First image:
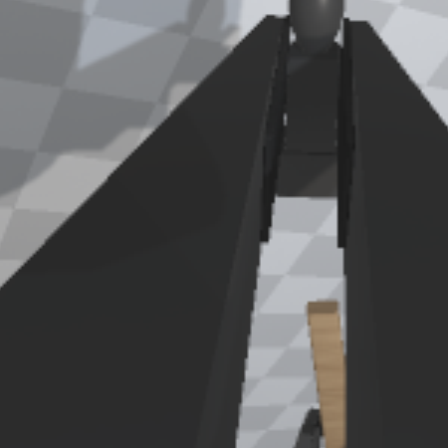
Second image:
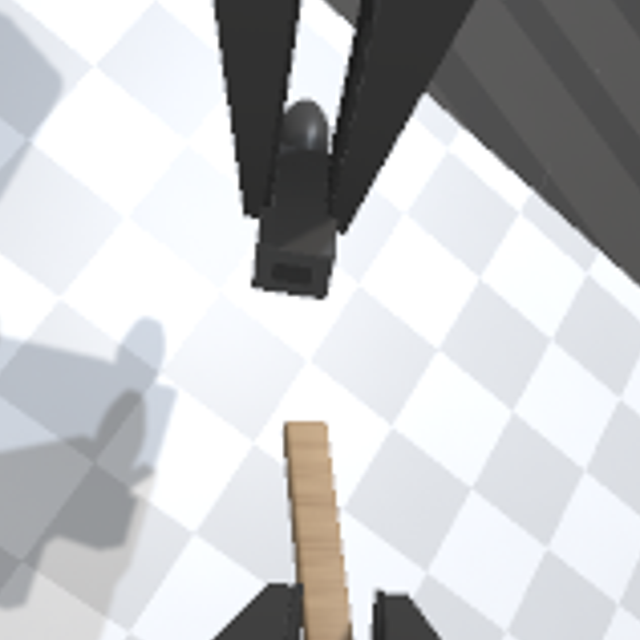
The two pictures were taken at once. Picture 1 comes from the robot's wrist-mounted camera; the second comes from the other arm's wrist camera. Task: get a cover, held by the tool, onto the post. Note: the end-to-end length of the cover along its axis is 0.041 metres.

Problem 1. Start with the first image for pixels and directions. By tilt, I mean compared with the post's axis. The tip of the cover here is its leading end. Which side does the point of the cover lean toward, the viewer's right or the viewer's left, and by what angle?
The viewer's left, 8°

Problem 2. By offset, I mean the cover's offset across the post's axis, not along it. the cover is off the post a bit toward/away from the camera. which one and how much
toward, 1.3 mm

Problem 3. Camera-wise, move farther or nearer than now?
Farther

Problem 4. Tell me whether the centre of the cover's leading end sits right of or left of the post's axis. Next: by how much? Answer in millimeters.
0.3 mm right

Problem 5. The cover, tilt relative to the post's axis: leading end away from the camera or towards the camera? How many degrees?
1° away

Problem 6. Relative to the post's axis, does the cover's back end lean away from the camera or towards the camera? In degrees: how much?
1° towards

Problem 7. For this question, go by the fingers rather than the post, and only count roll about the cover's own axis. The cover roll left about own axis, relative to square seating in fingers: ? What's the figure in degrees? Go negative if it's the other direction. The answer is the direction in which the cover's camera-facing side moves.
0
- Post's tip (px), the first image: (322, 306)
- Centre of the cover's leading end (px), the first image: (308, 182)
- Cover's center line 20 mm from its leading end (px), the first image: (313, 80)
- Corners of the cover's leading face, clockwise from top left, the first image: (276, 166), (342, 169), (343, 200), (272, 197)
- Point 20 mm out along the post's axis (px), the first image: (311, 220)
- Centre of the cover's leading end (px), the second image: (292, 274)
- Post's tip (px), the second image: (304, 428)
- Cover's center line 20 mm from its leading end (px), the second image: (299, 188)
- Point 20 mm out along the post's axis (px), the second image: (292, 322)
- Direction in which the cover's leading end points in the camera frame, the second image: [-0.03, 0.85, -0.53]
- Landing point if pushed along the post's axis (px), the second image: (309, 423)
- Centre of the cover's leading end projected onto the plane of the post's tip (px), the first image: (324, 311)

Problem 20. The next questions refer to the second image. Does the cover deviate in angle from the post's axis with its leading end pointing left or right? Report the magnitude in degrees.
8° left
